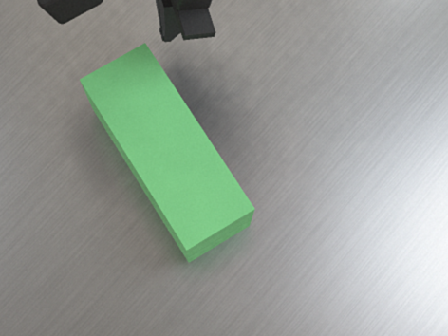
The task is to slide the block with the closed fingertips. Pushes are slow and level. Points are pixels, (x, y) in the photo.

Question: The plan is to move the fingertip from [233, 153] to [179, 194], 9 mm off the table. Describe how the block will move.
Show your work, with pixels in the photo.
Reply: In the photo, it goes mostly left.
The center of mass is at [167, 155]. Projected to the push's height, it's at [168, 162].
The push's line passes below the center of mass.
Pushing left, below the center of mass, turns it clockwise.
Answer: It slides, and turns clockwise by about 25° (seen from above).
